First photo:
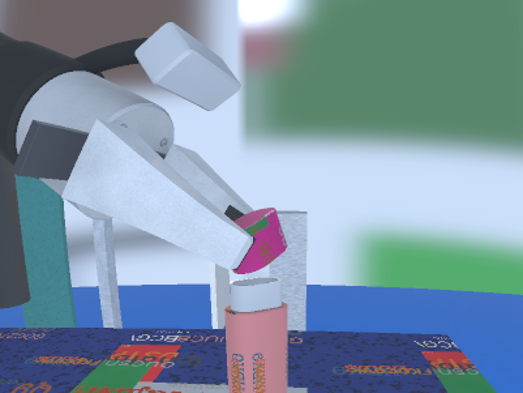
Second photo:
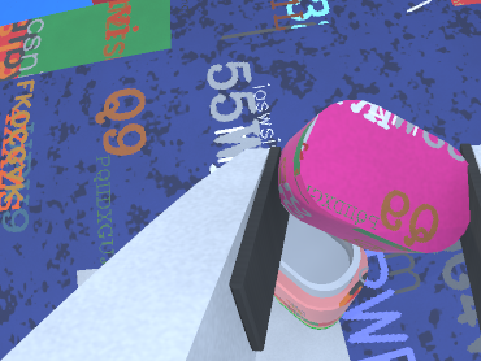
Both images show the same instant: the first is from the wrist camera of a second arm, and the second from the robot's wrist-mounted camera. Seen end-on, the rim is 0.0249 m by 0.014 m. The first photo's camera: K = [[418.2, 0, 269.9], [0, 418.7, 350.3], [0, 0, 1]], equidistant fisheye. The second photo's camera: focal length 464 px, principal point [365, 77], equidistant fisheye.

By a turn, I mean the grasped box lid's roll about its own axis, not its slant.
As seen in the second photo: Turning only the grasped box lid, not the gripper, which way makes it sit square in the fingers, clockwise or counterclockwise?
counterclockwise
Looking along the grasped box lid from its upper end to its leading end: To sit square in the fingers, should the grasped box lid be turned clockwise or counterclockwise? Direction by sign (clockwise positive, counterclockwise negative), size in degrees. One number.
-23
